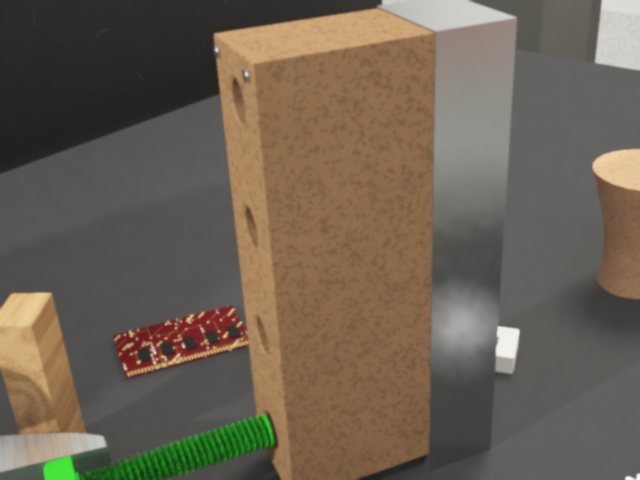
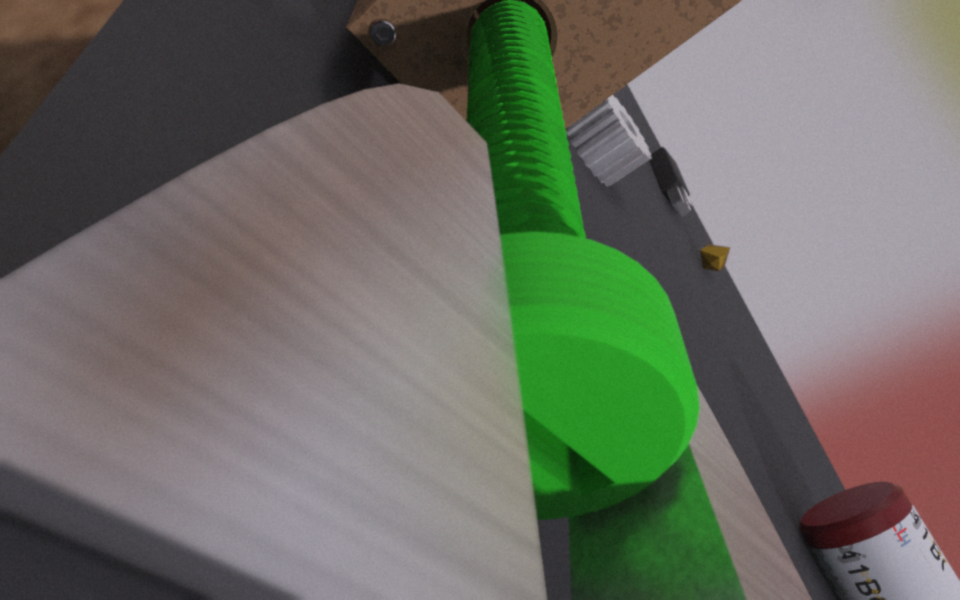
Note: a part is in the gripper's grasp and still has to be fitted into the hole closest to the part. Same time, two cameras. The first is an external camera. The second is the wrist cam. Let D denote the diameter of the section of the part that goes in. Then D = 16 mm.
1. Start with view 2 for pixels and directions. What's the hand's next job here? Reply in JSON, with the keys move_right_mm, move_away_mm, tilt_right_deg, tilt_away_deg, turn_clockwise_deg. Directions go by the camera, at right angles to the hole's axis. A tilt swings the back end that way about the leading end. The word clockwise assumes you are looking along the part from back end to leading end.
{"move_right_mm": 0.0, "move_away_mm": 0.4, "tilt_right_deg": 0, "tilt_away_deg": 0, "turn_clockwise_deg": 0}
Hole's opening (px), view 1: (271, 429)
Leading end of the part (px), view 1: (268, 429)
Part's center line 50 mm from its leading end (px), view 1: (163, 463)
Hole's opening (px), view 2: (509, 39)
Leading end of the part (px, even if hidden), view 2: (509, 39)
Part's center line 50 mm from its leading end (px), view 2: (516, 165)
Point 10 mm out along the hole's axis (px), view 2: (510, 58)
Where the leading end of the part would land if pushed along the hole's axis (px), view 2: (508, 37)
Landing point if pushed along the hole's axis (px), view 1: (270, 429)
